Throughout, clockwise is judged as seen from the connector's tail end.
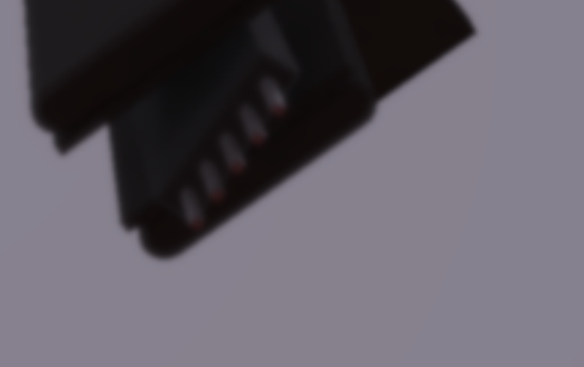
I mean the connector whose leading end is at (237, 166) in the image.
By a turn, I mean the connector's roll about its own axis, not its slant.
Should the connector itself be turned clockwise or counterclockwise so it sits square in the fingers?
Counterclockwise
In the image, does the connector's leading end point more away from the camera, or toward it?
Toward
